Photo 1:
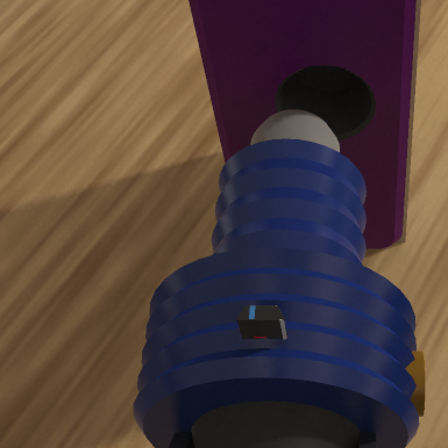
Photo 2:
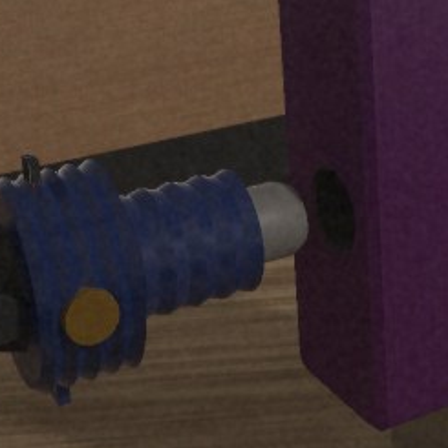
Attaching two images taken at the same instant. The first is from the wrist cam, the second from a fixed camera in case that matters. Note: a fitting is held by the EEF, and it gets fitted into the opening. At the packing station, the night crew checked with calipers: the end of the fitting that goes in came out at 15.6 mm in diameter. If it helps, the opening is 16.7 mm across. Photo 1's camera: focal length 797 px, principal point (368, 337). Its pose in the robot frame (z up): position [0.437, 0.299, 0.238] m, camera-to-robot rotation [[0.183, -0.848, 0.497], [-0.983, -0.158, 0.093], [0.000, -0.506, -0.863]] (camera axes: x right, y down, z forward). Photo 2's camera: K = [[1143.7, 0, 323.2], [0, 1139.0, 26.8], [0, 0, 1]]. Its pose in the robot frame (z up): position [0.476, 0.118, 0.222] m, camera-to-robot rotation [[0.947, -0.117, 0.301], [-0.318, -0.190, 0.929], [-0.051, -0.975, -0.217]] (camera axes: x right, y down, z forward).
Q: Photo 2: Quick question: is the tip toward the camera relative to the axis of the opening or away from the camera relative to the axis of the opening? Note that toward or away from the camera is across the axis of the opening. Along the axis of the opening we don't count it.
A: away
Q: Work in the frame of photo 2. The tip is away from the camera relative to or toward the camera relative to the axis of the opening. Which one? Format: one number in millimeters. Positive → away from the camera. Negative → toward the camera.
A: 5.1
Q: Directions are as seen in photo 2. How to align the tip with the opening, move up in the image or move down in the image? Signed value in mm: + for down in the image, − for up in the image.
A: 1.1
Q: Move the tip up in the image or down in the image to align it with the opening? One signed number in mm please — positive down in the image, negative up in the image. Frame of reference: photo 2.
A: 1.1
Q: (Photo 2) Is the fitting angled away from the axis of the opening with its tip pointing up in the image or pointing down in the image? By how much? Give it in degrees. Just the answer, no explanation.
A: 0°
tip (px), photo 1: (296, 136)
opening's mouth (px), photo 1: (325, 105)
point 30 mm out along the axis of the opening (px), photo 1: (320, 238)
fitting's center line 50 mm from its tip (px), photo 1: (280, 387)
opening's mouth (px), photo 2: (332, 210)
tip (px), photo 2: (293, 215)
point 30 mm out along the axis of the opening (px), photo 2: (196, 245)
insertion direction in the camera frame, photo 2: [0.87, -0.15, 0.47]
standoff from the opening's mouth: 6.4 mm
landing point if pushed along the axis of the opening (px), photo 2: (320, 208)
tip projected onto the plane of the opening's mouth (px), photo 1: (297, 110)
